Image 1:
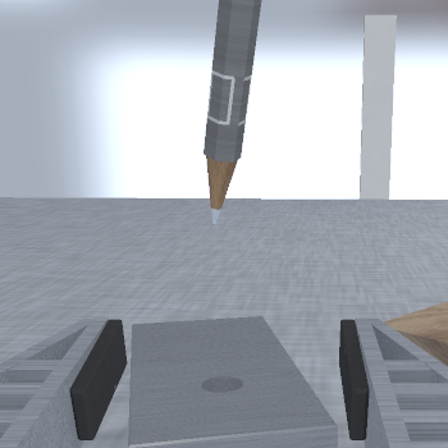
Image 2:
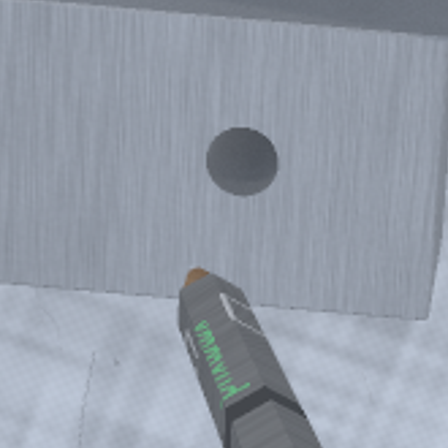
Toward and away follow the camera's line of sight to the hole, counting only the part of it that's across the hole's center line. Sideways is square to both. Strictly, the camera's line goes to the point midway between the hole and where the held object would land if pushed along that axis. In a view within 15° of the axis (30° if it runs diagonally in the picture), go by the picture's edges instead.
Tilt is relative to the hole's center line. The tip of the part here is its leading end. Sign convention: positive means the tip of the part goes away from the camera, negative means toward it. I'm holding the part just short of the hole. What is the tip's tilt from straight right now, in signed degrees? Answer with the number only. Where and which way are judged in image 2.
13
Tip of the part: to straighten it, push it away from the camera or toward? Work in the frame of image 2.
Toward
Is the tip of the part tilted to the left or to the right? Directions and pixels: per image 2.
The tip is tilted to the left.
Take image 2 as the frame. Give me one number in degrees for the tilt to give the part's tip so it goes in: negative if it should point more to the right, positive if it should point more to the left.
-14°
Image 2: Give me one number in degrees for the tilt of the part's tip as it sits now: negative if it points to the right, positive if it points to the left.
+14°
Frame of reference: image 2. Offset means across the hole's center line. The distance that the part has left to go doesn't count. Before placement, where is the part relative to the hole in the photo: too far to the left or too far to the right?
It's too far to the right.
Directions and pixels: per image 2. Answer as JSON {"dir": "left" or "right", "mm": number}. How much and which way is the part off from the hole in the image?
{"dir": "right", "mm": 0.7}
